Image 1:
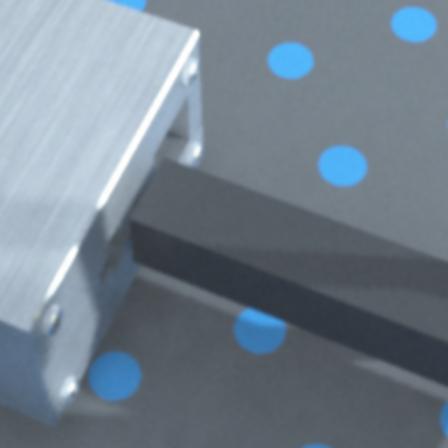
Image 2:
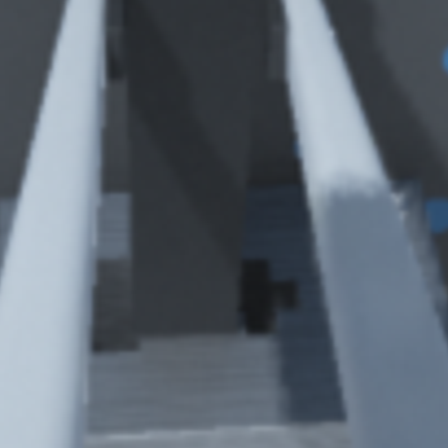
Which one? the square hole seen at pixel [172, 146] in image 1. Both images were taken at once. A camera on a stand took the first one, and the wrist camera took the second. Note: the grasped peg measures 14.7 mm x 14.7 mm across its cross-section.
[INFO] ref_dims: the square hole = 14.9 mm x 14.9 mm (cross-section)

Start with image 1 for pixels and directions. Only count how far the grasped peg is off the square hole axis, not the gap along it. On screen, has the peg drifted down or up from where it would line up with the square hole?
Down
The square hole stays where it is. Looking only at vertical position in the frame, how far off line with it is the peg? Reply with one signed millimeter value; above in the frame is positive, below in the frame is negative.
-12.6 mm
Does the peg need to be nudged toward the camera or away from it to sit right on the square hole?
Away from it
